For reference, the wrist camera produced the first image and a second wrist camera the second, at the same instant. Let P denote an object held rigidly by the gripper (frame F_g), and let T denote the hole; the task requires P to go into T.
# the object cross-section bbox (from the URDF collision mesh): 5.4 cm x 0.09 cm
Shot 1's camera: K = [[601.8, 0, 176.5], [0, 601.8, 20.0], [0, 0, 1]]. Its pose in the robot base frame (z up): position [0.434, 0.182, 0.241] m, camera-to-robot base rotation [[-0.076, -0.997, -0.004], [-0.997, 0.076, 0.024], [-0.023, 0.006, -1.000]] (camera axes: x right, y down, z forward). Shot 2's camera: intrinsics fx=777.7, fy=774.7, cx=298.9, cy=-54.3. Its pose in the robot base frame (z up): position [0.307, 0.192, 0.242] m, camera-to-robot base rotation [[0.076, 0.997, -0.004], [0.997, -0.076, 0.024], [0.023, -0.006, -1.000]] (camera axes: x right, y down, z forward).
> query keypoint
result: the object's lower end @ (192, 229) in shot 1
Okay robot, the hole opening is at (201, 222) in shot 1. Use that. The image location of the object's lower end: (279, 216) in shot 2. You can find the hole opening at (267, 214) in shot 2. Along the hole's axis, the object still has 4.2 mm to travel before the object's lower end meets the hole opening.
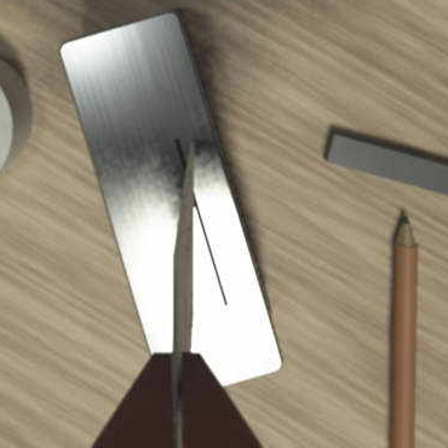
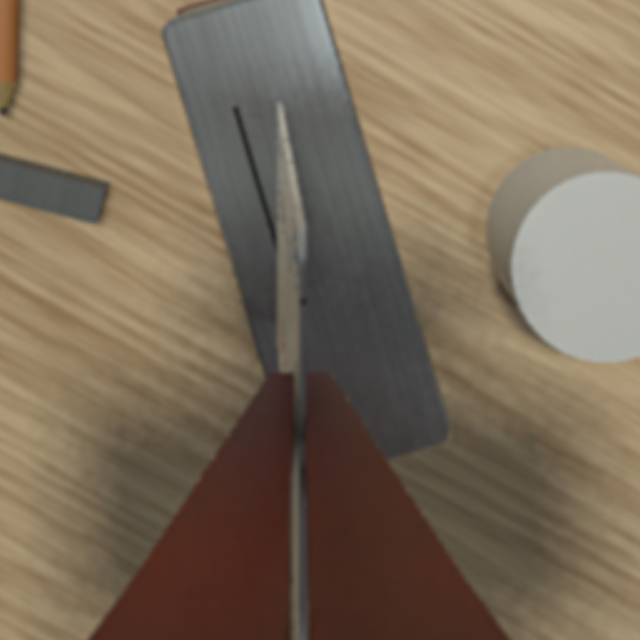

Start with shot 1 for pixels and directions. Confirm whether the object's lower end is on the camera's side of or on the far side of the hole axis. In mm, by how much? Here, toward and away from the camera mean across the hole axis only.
1 mm to the far side
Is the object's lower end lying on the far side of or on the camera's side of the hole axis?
far side
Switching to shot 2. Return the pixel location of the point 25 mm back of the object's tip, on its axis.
(283, 257)
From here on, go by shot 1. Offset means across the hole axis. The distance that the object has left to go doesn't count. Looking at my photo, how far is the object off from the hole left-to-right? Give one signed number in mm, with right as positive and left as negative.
-3 mm
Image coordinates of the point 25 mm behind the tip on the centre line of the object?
(189, 264)
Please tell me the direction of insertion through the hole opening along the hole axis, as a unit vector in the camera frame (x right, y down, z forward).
[0.02, -0.01, 1.00]
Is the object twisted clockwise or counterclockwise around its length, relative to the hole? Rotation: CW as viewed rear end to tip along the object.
clockwise
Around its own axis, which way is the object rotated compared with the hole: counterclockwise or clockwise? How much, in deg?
16.7° clockwise
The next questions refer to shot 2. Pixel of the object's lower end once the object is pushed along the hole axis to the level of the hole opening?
(279, 210)
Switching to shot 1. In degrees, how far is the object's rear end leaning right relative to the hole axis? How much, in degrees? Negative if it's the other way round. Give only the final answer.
-2.1
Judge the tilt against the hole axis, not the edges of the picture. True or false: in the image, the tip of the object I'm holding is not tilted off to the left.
True
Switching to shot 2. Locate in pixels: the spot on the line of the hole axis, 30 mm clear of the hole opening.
(264, 264)
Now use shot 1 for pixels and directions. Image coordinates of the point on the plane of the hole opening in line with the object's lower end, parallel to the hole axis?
(192, 224)
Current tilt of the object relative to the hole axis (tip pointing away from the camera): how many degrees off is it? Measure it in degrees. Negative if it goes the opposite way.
-0.5
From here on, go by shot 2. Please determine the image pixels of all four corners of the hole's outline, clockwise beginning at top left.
(233, 111), (238, 109), (301, 317), (296, 319)
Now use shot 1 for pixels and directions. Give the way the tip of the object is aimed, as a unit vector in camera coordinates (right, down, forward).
[0.06, -0.02, 1.00]
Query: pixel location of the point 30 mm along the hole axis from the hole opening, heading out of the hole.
(203, 261)
